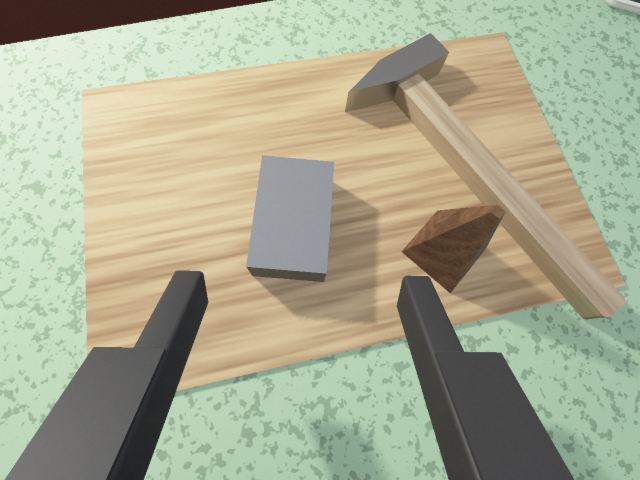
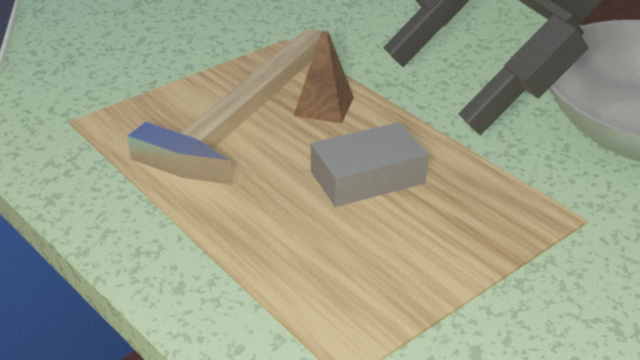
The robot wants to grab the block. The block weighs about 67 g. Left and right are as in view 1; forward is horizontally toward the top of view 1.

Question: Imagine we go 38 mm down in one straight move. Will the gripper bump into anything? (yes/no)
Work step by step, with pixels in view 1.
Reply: Path of the gripper's tip: (303, 290) to (303, 301)
Height above the table: 54 mm to 16 mm
Nothing is in the way.
Answer: no
